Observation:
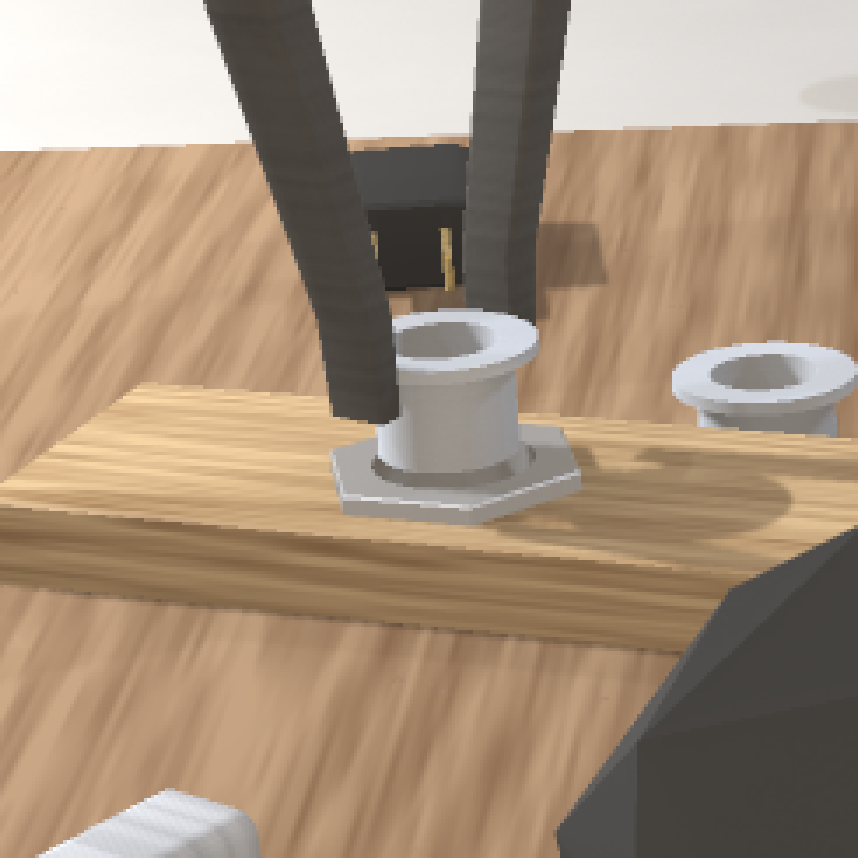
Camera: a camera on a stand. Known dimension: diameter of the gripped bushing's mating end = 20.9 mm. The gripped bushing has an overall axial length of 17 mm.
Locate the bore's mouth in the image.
(453, 460)

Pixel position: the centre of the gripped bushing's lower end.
(449, 448)

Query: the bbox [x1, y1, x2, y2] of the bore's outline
[371, 432, 535, 489]

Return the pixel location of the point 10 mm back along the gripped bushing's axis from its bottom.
(444, 383)

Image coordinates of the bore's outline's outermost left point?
(371, 466)

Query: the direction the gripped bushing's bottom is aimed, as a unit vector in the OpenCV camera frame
[0.08, 0.97, 0.23]

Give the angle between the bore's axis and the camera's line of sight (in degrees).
70 degrees

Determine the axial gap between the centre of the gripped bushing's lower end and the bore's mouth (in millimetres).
2.3 mm

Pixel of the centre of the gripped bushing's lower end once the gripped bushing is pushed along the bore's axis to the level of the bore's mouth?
(450, 463)

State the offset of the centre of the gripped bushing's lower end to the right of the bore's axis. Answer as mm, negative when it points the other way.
-0.5

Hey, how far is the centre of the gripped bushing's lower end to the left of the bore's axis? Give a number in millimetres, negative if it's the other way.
+0.5

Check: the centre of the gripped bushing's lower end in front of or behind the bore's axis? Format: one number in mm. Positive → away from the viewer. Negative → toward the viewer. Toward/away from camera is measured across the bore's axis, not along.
-1.2
